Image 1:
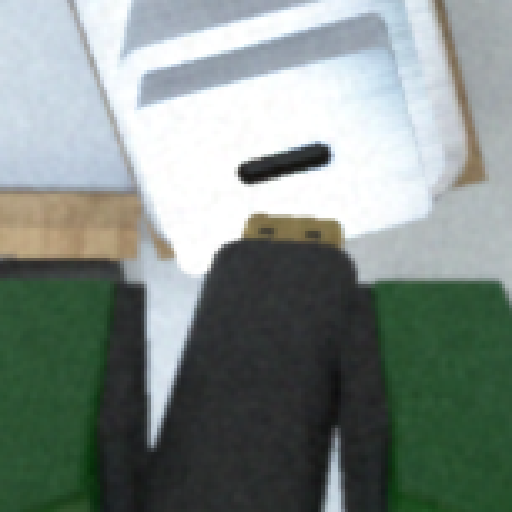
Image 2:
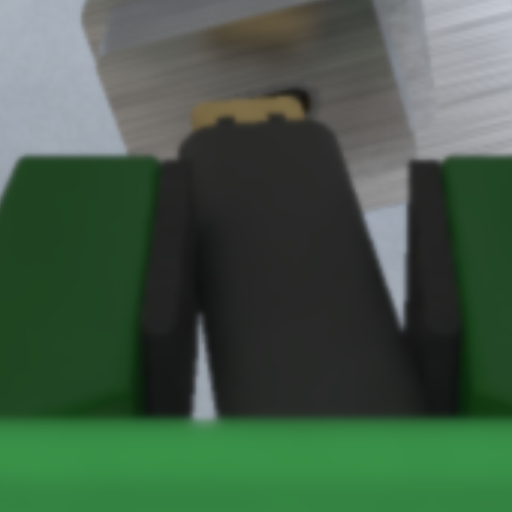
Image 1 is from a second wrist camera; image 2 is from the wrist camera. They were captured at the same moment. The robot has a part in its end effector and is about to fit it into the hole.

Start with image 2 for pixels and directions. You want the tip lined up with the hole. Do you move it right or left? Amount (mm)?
right, 0.9 mm

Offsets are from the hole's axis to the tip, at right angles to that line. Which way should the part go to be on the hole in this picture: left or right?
right

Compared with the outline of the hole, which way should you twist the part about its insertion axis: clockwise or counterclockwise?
Twist it counterclockwise.

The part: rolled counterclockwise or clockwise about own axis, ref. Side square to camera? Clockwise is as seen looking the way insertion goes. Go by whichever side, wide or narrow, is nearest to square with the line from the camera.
clockwise

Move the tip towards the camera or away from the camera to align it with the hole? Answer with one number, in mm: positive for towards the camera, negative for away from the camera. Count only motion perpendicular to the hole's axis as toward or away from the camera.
-2.8

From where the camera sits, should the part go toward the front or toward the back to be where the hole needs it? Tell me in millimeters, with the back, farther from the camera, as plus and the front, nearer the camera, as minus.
+2.8 mm

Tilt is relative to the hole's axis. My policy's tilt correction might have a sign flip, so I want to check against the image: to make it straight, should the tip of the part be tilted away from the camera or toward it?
The tip should be tilted toward the camera.

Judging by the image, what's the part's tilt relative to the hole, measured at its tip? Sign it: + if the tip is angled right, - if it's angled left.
-8°

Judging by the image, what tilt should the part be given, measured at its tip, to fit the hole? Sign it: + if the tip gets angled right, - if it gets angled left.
8°
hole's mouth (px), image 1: [283, 164]
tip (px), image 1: [294, 225]
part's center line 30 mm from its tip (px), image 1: [241, 463]
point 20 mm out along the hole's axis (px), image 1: [290, 289]
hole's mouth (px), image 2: [258, 112]
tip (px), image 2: [246, 112]
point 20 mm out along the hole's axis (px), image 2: [252, 258]
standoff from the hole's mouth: 5.3 mm
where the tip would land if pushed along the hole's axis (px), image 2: [248, 79]
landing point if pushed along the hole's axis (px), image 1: [292, 194]

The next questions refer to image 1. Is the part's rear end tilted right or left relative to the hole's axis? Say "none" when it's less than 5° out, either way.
left

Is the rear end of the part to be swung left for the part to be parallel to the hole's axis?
no

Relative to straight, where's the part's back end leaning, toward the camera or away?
It's leaning away from the camera.

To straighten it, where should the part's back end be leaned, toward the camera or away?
It should be leaned toward the camera.
